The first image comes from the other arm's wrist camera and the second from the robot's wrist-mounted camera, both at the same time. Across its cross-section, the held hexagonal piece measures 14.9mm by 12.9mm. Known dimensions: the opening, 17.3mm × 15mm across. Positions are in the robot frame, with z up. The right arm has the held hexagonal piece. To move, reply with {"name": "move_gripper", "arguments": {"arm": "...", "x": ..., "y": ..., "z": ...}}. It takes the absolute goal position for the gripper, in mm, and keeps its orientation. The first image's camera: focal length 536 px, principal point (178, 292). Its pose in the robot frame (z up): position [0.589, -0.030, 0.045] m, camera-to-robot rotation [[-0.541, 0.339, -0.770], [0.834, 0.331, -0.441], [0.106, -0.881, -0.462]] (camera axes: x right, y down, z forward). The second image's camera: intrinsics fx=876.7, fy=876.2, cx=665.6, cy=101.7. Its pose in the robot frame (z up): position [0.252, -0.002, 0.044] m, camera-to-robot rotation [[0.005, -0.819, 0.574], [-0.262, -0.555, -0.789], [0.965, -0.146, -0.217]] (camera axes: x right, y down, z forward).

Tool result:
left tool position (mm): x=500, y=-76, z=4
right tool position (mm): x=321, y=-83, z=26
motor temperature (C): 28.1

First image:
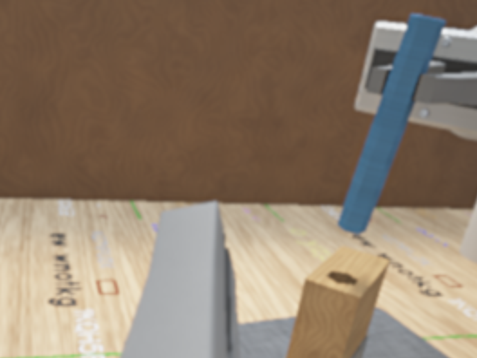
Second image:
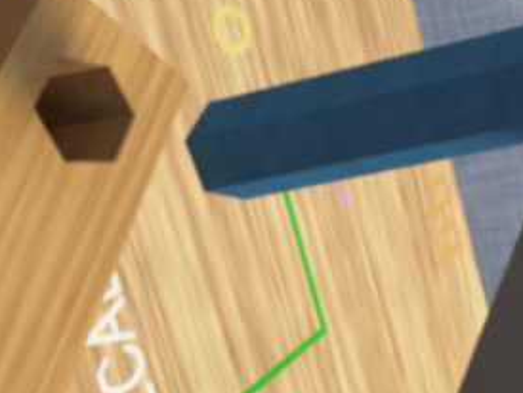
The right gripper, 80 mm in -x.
{"name": "move_gripper", "arguments": {"arm": "right", "x": 241, "y": -83, "z": 26}}
